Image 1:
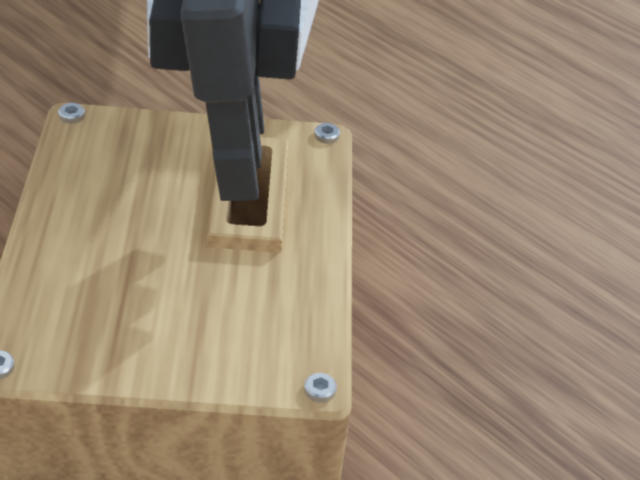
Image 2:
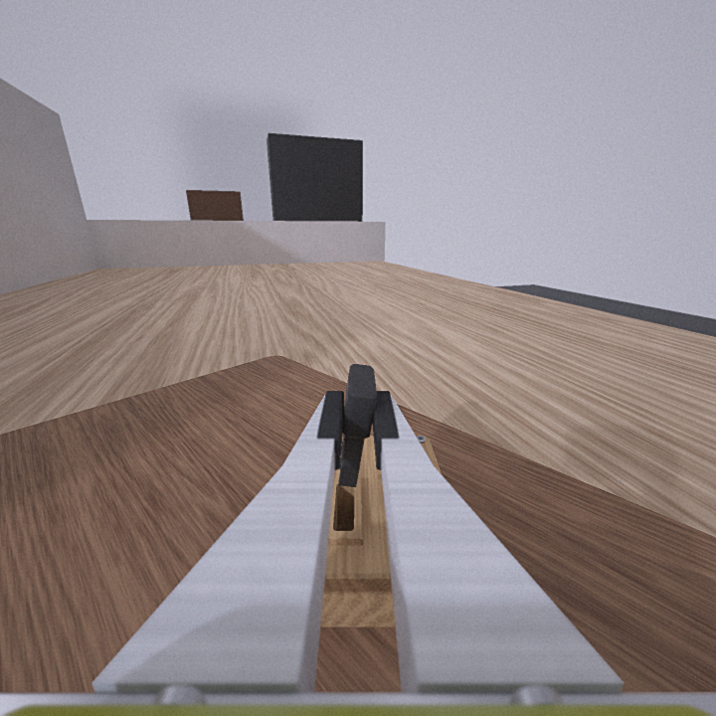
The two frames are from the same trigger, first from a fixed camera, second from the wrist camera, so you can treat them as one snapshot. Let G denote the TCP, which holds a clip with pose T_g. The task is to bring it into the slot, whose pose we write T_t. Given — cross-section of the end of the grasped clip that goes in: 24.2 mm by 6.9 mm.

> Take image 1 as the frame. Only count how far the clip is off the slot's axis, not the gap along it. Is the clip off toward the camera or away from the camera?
toward the camera

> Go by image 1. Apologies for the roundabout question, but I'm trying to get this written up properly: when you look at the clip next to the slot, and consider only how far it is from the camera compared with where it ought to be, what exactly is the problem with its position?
It's too close to the camera

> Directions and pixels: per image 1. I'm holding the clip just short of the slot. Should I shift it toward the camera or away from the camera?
I should shift it away from the camera.

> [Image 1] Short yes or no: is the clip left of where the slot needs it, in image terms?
Yes

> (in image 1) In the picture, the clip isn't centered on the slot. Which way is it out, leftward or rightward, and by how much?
Leftward, 1.5 mm

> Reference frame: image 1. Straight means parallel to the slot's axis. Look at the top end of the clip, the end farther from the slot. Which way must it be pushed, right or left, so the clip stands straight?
Right
